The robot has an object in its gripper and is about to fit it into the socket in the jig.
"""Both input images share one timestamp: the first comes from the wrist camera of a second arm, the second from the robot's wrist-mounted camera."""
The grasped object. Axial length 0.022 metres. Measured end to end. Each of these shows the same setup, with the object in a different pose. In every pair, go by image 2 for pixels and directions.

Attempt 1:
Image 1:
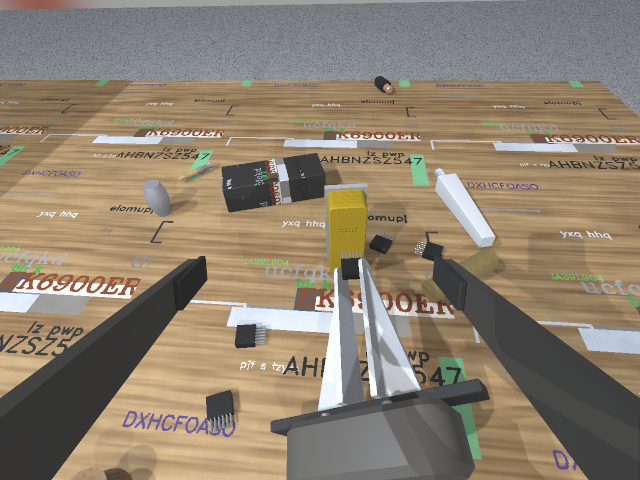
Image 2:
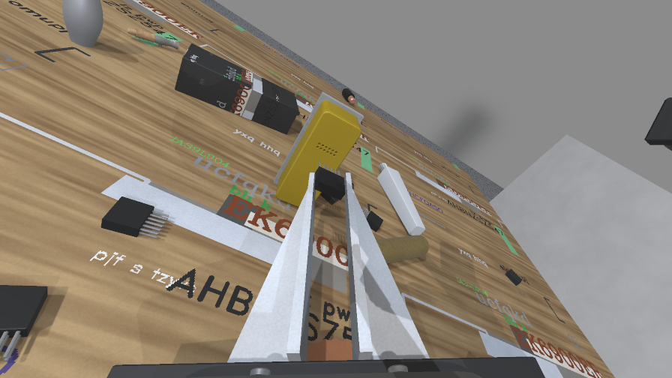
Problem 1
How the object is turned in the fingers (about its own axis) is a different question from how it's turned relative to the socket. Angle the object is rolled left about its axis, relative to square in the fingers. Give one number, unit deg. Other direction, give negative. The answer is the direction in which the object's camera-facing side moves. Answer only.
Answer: -30

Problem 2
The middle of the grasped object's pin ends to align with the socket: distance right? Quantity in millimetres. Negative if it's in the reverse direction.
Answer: 0.0

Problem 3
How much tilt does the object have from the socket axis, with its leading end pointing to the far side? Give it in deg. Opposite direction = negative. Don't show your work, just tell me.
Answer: 0

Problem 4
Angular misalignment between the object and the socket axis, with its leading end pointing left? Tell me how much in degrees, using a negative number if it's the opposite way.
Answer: 0

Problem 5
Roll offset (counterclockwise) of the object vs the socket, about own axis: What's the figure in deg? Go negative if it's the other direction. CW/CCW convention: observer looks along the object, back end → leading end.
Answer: 0

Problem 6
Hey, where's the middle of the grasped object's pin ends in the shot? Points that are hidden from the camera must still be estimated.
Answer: (328, 168)

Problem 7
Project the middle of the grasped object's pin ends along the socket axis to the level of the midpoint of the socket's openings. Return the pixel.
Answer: (326, 149)

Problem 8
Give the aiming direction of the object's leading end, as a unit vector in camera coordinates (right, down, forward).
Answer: [-0.08, -0.61, 0.79]

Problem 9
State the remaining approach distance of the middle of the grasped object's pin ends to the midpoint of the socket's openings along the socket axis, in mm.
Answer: 23.5 mm

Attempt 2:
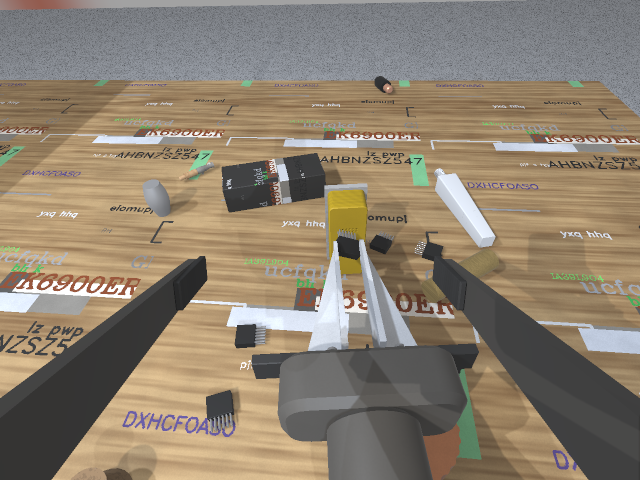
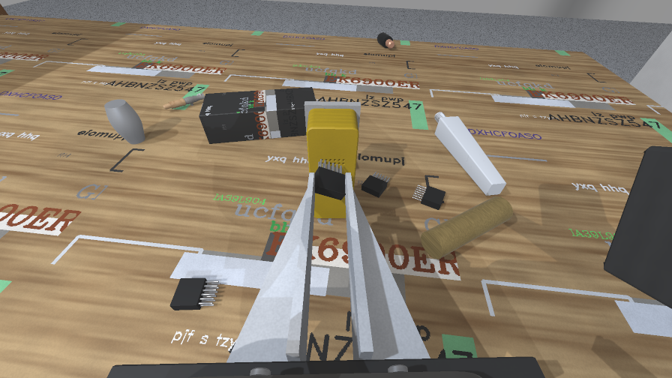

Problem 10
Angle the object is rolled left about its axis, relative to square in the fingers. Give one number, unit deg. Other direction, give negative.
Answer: -25

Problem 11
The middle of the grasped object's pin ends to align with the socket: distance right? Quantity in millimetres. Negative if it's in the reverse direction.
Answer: +1.5

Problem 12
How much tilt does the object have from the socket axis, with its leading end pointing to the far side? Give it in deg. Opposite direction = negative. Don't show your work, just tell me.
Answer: -6

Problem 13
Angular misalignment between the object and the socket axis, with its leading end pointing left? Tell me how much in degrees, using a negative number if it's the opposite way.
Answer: 0

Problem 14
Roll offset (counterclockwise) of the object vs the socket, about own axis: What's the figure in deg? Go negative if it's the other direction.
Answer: -25

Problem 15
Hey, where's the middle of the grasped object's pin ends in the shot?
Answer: (330, 164)

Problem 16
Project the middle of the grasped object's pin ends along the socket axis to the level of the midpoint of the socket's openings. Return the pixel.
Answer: (330, 161)

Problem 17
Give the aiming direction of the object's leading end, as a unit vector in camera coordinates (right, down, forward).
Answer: [-0.02, -0.78, 0.62]

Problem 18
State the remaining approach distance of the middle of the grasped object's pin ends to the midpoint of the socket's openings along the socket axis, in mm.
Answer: 2.4 mm
